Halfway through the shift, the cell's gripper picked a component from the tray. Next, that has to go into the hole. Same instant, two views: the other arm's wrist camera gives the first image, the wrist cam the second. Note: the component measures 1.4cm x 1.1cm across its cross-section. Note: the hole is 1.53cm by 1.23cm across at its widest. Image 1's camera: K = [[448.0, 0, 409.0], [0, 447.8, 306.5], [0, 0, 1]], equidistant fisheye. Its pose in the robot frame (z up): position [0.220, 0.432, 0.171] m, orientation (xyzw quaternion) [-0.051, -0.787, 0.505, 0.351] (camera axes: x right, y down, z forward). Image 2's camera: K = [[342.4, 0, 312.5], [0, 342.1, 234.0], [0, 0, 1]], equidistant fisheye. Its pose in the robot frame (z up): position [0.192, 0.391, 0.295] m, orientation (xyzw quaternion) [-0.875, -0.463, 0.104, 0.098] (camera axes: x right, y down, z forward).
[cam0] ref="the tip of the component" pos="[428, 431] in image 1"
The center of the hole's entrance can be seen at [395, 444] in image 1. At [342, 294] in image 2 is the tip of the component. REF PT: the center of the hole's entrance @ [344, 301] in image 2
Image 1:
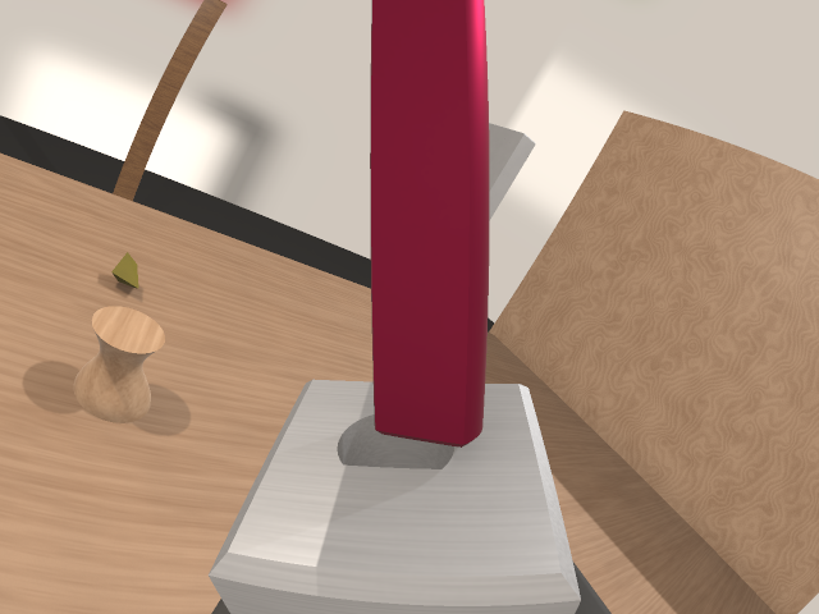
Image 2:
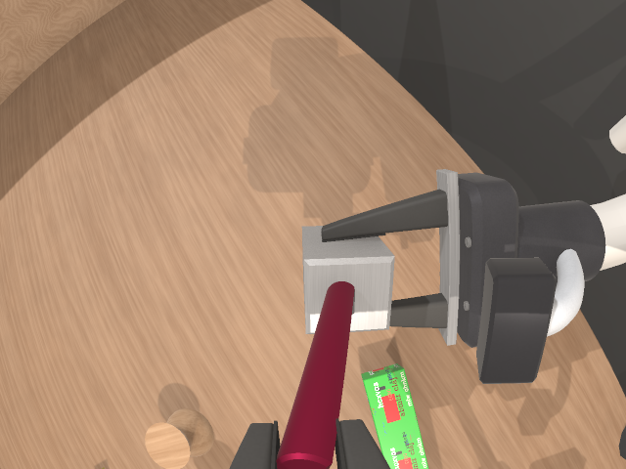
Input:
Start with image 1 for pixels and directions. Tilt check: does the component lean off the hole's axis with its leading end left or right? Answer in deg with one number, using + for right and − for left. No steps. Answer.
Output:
-1

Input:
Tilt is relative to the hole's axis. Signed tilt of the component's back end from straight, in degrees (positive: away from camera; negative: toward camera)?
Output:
+11°

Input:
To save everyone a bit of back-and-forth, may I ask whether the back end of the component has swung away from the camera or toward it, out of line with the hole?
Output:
Away

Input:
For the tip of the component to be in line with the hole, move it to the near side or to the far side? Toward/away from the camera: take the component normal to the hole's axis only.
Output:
Near side

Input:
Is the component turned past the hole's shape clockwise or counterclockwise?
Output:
clockwise

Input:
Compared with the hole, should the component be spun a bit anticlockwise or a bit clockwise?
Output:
anticlockwise

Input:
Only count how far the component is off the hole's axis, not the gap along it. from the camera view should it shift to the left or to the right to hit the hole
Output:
to the left
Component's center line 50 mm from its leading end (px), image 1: [428, 35]
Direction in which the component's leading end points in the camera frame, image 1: [0.00, 0.98, 0.18]
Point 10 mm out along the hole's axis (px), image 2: [347, 312]
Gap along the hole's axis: 1.3 mm
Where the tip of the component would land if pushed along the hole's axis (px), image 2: [341, 293]
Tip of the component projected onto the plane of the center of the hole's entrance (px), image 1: [428, 439]

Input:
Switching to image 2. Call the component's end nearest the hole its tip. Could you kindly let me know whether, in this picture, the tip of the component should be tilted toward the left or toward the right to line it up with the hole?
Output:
The tip should be tilted toward the left.

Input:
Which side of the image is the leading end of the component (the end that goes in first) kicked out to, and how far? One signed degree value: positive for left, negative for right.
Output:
-11°
